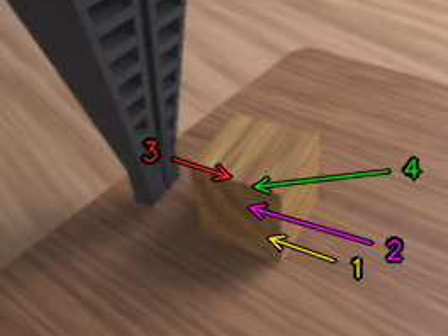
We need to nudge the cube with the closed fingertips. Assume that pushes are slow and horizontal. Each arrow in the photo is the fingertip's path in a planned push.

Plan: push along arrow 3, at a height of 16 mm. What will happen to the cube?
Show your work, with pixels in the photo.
The push goes from (173, 159) to (229, 176).
In the photo, it goes mostly right.
The center of mass is at (259, 185).
The push's line passes through the center of mass.
Pushing right, through the center of mass, slides it with almost no turn.
Answer: It slides along with almost no turn.
